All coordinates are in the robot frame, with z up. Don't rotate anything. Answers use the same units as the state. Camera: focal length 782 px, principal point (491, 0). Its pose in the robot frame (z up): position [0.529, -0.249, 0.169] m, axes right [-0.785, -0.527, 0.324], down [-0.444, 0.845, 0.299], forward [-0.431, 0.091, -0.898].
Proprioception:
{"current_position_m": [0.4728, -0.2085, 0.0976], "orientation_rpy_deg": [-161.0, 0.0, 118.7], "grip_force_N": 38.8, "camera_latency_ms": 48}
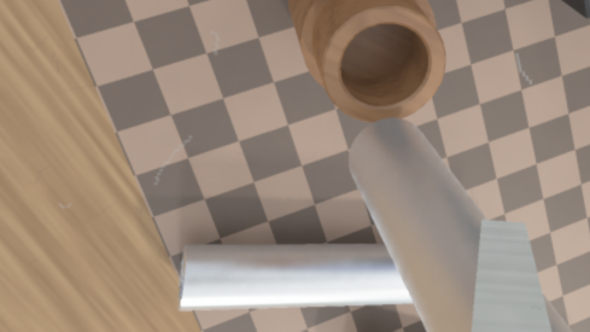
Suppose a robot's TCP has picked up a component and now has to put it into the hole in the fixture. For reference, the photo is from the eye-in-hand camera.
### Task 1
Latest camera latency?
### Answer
48 ms

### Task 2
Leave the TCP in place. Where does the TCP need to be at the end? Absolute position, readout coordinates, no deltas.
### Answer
[0.4728, -0.2085, 0.0976]

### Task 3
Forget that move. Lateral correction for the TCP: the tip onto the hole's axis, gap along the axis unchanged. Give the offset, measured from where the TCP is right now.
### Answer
[0.0068, -0.0127, 0.0000]
